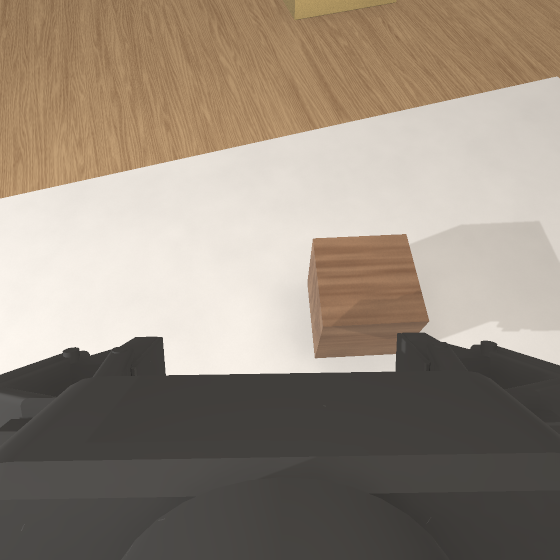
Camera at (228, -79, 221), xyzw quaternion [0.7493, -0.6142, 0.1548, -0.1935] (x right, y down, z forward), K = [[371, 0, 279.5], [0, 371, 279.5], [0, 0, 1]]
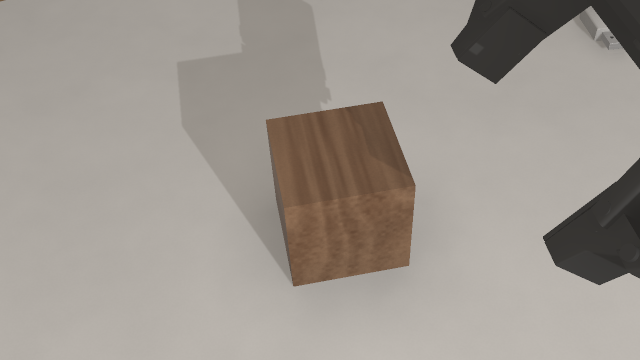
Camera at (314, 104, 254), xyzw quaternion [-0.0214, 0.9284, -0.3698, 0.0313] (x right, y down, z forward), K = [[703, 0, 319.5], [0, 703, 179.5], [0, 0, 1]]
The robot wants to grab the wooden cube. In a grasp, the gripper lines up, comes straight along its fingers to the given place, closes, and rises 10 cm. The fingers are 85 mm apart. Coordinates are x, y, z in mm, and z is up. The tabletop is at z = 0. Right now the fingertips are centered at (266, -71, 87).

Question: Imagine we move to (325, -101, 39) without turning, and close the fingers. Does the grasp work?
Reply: Yes

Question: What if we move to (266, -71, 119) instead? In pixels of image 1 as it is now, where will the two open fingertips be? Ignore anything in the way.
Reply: (134, 333) and (425, 328)

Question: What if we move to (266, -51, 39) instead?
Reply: (154, 383) and (329, 380)
